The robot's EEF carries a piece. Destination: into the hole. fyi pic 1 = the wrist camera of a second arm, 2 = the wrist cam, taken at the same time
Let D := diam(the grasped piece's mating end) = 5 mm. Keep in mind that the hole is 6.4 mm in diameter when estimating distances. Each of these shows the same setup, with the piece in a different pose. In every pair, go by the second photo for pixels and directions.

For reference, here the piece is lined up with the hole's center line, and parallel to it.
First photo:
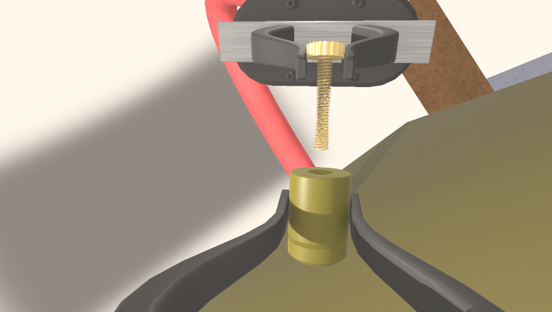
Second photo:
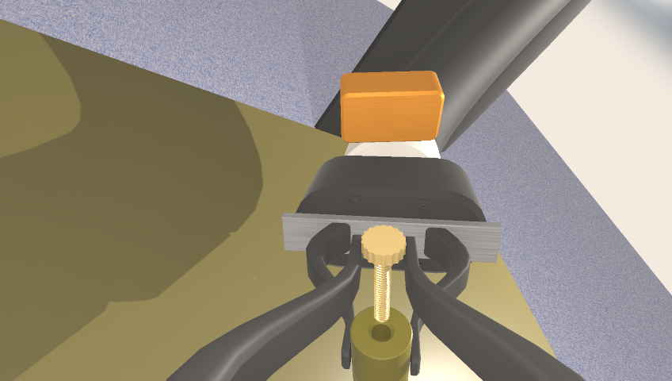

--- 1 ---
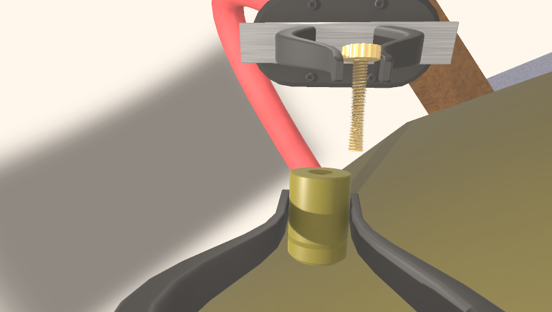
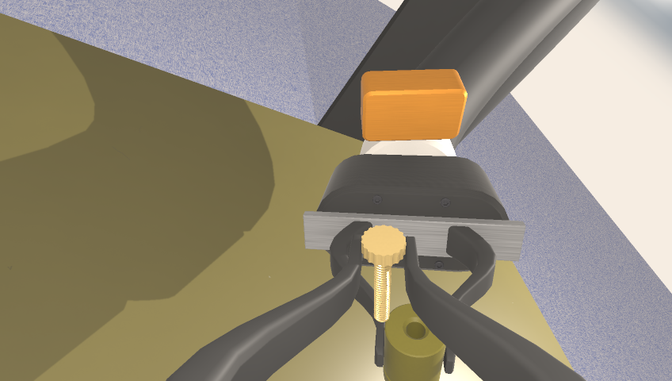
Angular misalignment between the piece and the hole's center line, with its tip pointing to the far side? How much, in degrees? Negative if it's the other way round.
0
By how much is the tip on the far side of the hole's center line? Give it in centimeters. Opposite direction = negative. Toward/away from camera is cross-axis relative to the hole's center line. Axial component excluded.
-0.2
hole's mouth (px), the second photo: [416, 328]
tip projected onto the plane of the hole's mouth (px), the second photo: [381, 329]
